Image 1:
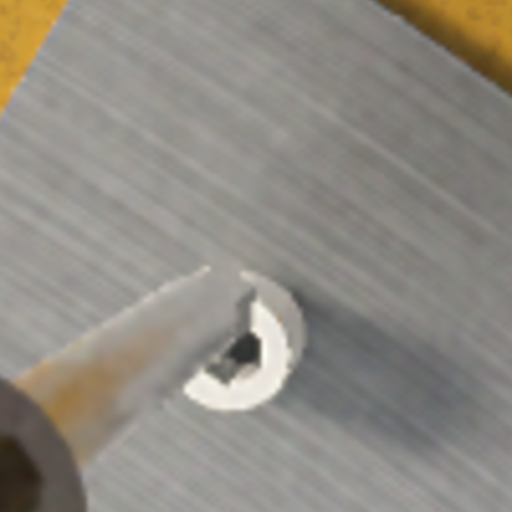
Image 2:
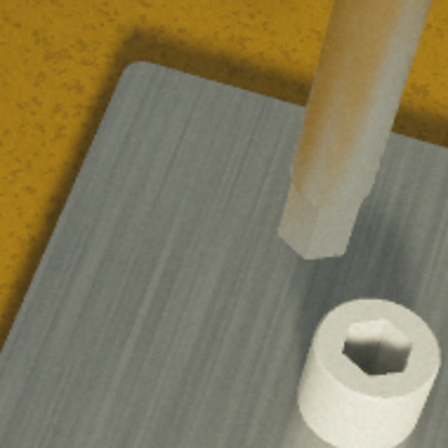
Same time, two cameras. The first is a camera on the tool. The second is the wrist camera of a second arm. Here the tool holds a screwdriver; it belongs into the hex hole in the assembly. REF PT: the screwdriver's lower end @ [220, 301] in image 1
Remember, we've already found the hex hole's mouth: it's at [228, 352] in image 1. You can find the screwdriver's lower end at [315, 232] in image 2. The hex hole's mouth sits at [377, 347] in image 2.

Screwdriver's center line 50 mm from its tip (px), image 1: [53, 423]
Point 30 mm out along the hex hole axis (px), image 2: [437, 181]
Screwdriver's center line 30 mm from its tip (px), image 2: [369, 44]
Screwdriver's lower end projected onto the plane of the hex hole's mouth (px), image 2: [283, 342]
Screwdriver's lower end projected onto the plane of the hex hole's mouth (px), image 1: [254, 265]
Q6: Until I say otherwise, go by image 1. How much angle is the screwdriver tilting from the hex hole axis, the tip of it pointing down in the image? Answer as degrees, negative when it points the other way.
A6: +1.4
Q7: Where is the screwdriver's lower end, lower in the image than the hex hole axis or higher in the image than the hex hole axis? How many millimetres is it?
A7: Higher, 11 mm
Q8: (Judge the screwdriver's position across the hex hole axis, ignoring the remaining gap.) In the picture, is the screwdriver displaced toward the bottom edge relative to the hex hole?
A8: No
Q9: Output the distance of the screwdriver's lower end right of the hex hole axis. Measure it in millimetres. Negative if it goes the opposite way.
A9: +3
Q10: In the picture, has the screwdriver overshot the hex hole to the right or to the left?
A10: It has overshot to the right.
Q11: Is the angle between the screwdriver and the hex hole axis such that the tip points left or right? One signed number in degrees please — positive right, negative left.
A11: +3.1
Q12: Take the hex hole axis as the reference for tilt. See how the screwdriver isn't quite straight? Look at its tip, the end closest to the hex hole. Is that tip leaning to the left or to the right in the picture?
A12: Right
